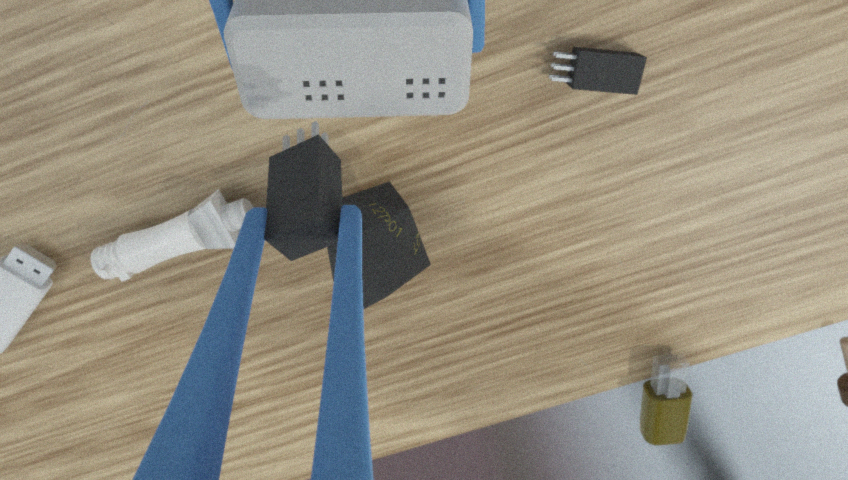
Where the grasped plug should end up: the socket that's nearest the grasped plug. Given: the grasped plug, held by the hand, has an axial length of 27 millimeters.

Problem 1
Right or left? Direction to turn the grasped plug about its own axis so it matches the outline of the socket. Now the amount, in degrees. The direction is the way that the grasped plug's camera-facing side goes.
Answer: Right, 26.1°
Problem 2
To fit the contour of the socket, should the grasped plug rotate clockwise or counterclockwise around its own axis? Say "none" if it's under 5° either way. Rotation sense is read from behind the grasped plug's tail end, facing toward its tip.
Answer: Clockwise
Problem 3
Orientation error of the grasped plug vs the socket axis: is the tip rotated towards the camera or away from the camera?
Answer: Towards
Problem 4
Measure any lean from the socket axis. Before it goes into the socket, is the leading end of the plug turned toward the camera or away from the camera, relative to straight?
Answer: toward
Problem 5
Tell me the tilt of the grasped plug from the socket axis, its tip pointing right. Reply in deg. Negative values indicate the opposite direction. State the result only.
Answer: -5.1
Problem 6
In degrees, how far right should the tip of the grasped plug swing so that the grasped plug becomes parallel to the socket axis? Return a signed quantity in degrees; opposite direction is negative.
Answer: 5.1
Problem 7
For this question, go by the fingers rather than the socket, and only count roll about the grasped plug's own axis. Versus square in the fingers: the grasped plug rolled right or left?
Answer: Left
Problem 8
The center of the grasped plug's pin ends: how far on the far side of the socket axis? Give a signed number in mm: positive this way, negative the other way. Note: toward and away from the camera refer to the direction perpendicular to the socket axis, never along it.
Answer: 3
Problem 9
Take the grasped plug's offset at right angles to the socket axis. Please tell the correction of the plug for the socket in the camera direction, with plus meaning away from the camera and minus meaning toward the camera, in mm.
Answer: -3 mm
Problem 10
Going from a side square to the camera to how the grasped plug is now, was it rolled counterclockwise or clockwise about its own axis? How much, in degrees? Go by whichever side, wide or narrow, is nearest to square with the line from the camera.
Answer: Counterclockwise, 35.1°
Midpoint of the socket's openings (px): (323, 91)
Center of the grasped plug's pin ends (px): (305, 135)
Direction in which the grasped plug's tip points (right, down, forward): [-0.11, -0.79, 0.60]
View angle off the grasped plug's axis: 42.4°
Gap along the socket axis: 12 mm
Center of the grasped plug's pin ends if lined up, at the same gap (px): (319, 125)
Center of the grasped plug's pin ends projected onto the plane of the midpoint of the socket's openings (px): (310, 101)
